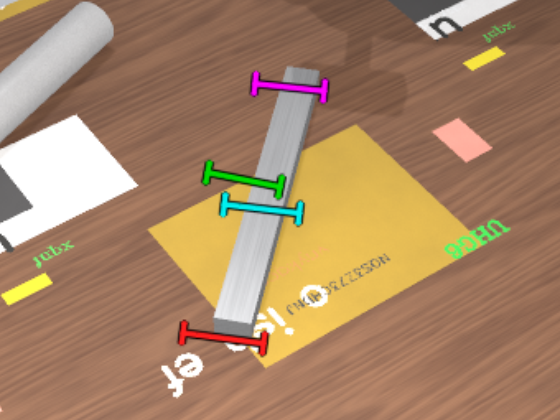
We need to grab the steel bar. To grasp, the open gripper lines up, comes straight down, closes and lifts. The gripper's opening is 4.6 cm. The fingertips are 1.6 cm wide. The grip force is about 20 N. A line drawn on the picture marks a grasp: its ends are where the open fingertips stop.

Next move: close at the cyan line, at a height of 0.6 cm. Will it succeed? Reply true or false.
true
